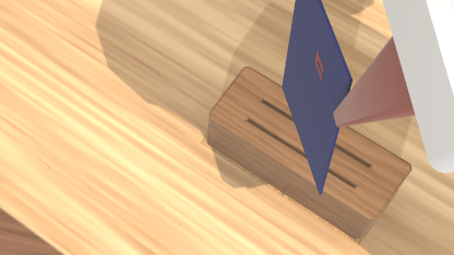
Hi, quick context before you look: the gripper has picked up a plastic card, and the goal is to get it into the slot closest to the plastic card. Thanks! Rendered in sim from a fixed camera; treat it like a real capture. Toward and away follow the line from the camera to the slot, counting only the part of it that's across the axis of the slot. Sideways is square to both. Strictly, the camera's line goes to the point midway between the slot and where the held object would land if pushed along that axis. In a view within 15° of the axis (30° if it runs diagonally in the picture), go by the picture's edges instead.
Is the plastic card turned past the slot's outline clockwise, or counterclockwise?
clockwise
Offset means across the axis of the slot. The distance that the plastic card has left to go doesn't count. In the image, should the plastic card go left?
No
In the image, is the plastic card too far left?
Yes
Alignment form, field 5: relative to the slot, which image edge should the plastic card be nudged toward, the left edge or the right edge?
Right edge
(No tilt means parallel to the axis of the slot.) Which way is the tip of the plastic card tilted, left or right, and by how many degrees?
Right, 5 degrees
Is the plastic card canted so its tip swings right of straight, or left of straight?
Right
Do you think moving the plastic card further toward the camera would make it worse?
Yes
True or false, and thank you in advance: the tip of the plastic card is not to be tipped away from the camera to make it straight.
False
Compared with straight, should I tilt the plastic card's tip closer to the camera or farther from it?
Farther from the camera.
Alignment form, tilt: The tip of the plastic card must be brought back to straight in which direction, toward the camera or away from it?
The tip must be brought back 11° away from the camera.
